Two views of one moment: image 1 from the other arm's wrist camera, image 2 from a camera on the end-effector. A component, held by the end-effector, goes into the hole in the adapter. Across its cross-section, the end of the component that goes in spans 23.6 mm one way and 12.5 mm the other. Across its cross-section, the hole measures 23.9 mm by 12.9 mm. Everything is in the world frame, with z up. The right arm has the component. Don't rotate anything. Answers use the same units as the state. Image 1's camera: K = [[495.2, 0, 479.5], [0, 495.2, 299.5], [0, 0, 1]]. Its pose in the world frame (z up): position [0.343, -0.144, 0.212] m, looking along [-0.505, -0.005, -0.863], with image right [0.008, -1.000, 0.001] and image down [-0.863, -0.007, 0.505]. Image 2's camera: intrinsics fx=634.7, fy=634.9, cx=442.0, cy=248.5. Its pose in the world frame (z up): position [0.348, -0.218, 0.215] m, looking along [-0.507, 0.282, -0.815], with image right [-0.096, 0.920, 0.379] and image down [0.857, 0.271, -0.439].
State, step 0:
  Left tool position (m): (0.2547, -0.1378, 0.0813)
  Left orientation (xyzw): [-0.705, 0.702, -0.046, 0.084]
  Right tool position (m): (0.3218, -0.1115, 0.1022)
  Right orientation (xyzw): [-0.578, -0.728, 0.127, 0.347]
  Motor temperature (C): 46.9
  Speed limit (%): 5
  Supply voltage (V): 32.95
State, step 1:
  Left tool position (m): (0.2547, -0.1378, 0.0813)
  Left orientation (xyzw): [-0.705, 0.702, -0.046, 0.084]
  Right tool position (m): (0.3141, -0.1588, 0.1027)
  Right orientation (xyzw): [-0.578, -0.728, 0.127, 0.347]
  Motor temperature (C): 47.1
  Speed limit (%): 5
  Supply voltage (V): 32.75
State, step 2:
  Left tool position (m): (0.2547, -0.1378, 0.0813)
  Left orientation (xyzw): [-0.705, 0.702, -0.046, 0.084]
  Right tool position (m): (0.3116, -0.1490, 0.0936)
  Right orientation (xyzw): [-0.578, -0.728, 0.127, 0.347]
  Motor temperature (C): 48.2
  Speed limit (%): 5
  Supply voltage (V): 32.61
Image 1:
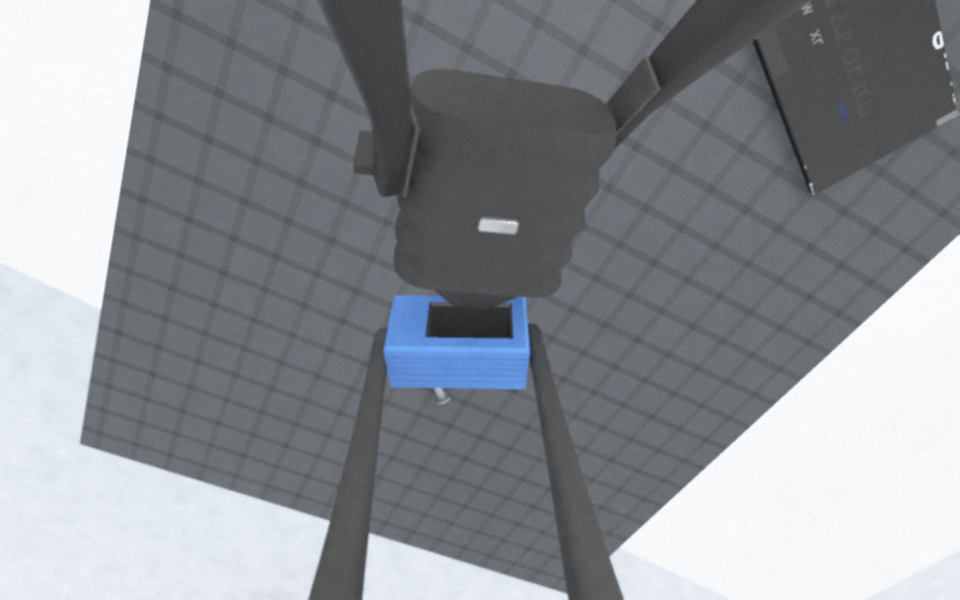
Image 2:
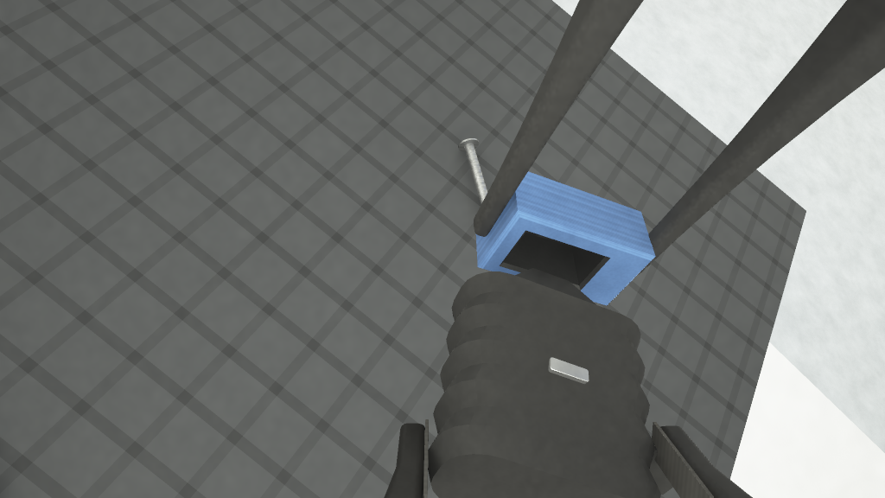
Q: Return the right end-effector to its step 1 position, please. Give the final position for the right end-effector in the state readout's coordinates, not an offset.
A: (0.3141, -0.1588, 0.1027)
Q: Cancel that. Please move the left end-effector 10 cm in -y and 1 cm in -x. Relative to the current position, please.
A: (-0.0100, -0.1000, 0.0000)
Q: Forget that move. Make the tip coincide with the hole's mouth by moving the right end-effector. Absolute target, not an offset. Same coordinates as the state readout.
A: (0.3075, -0.1489, 0.0976)
